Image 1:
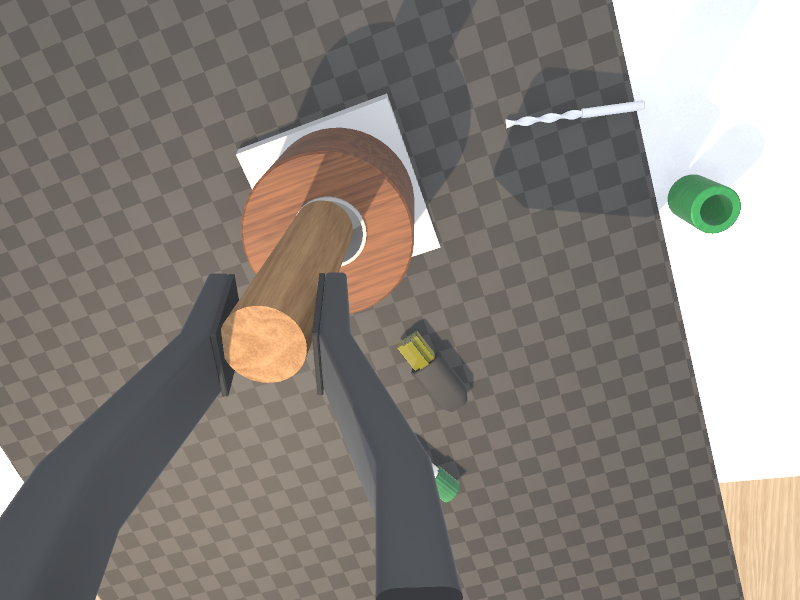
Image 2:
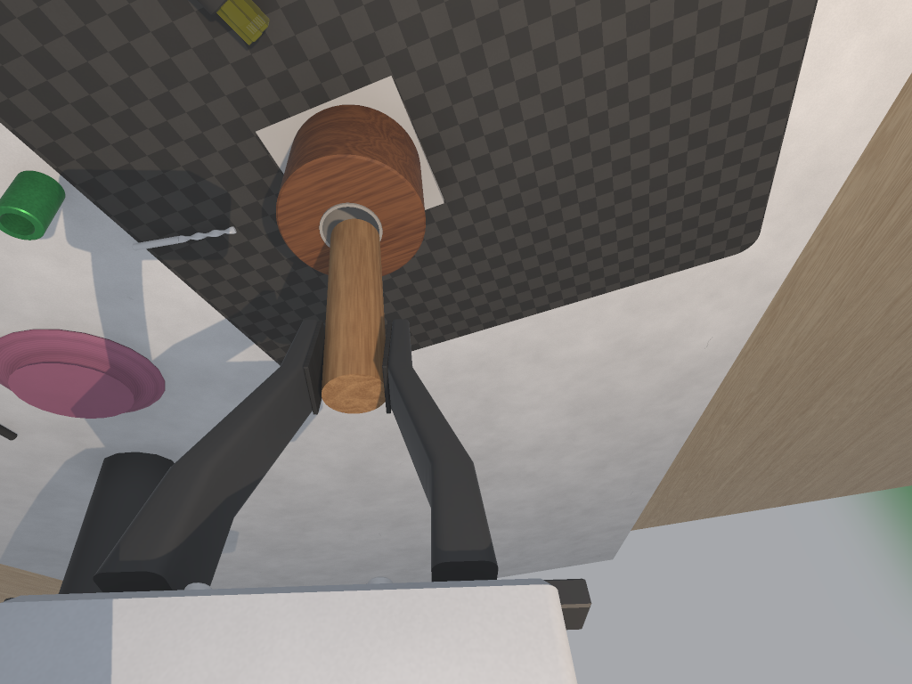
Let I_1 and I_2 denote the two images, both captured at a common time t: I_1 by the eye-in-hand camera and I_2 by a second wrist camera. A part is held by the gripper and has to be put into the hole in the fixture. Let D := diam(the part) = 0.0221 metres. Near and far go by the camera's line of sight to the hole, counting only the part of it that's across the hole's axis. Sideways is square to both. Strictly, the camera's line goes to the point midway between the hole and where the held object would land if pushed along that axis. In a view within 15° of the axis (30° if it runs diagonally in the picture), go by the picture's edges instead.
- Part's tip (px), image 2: (355, 239)

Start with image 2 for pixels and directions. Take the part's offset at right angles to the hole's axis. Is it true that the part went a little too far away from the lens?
Yes
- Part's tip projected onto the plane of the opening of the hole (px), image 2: (355, 236)

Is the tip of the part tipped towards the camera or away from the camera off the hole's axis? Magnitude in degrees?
Away, 1.1°
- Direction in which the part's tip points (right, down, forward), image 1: [0.05, -0.43, 0.90]

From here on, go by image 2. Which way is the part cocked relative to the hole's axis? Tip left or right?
Left

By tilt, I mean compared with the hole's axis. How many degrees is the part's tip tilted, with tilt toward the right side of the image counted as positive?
-2.2°
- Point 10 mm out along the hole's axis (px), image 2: (350, 244)
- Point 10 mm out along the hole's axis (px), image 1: (326, 242)
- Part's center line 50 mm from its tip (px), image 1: (295, 282)
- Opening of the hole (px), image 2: (351, 231)
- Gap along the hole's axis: 2.8 mm
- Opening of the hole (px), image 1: (329, 233)
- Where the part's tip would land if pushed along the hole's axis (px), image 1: (324, 226)
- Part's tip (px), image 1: (323, 228)
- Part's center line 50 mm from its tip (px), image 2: (355, 315)

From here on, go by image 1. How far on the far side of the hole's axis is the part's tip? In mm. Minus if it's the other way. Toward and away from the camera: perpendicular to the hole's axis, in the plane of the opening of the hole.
-1.8

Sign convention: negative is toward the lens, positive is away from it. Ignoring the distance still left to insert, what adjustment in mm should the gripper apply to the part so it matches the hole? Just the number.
1.8

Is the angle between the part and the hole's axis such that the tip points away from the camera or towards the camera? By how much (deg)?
Towards, 1.5°

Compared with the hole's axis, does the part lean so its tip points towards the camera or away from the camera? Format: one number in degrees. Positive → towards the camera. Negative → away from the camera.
+1.5
